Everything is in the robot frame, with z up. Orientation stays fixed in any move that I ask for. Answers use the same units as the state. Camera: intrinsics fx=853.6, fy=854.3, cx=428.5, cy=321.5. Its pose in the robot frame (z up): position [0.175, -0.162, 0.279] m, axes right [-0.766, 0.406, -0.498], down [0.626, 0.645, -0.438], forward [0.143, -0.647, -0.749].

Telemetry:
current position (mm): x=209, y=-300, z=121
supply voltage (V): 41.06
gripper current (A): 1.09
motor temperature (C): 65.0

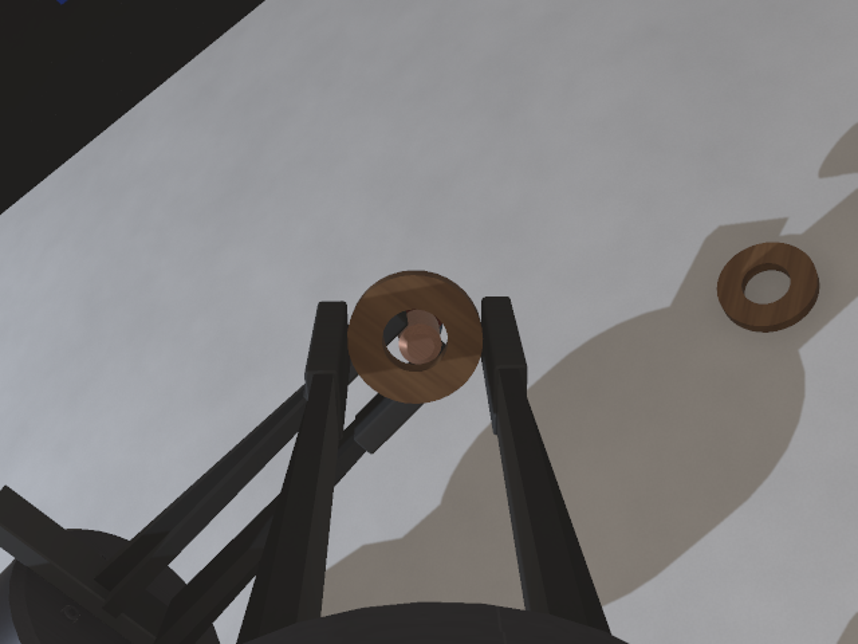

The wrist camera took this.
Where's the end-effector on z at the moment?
121

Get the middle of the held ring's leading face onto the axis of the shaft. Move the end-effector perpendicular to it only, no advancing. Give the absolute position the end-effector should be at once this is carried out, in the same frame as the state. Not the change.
x=212, y=-297, z=117

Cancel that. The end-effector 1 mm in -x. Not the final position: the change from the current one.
x=-1, y=0, z=0
